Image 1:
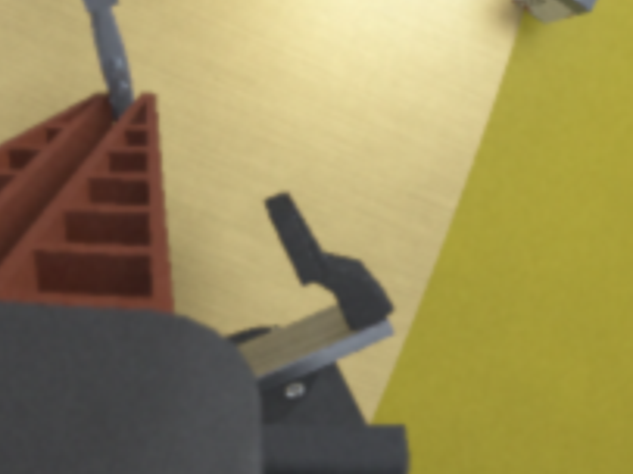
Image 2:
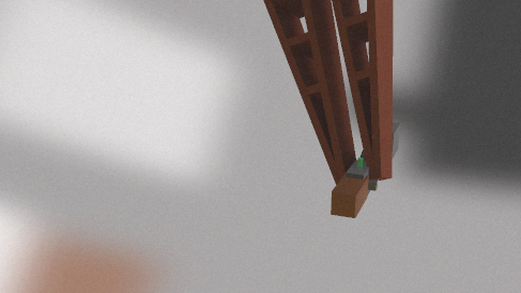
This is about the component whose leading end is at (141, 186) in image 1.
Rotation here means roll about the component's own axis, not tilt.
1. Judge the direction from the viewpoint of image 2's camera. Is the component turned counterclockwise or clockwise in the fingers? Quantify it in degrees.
Clockwise, 22°

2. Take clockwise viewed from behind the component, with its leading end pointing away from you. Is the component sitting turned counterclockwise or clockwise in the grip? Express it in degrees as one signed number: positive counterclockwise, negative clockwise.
22
